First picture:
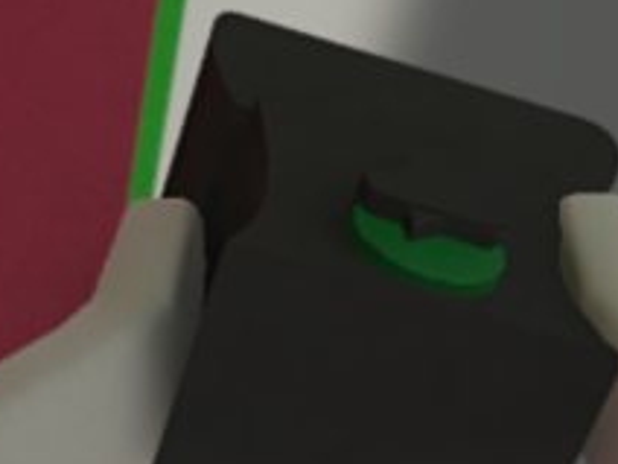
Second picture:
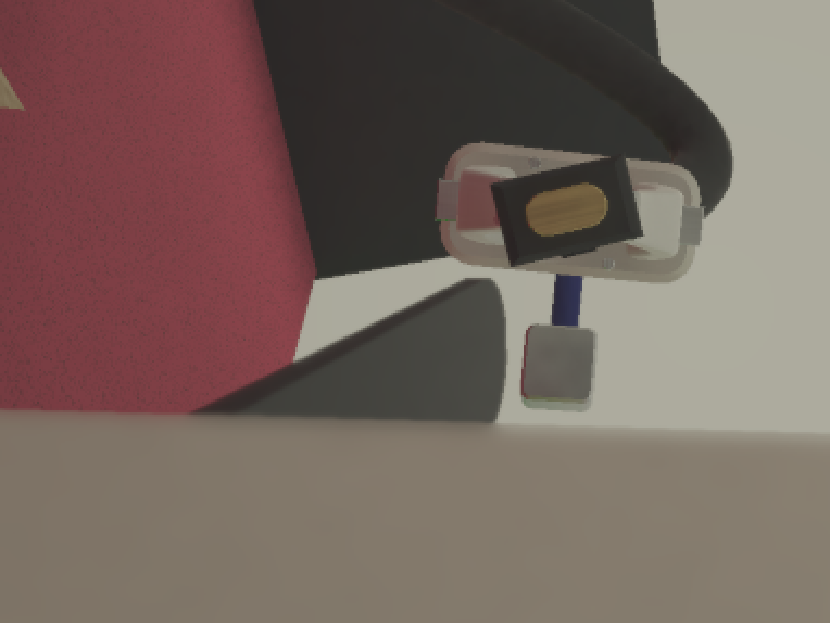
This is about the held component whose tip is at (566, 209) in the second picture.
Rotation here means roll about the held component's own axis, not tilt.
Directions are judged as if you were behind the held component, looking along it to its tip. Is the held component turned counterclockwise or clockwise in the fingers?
clockwise

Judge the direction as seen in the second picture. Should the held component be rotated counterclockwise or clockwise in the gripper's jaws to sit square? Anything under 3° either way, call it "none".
clockwise

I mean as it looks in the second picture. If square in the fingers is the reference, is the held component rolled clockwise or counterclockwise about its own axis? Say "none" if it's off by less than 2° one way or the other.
counterclockwise
